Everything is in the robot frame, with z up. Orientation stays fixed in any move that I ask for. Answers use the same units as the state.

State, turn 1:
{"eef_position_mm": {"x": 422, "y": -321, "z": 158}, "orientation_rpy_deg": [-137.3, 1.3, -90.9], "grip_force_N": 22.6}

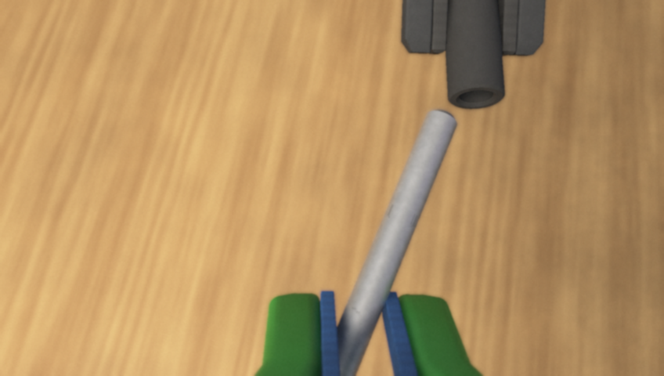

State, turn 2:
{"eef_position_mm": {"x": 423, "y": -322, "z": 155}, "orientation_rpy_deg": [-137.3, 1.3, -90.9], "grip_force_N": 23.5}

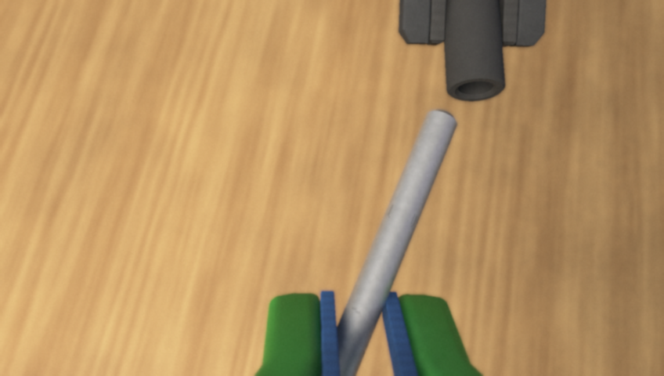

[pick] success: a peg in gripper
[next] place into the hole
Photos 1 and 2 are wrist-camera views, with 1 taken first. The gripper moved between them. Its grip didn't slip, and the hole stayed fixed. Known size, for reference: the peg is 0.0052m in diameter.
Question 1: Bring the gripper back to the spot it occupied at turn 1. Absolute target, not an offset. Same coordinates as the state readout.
{"x": 422, "y": -321, "z": 158}

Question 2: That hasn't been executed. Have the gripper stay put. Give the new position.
{"x": 423, "y": -322, "z": 155}
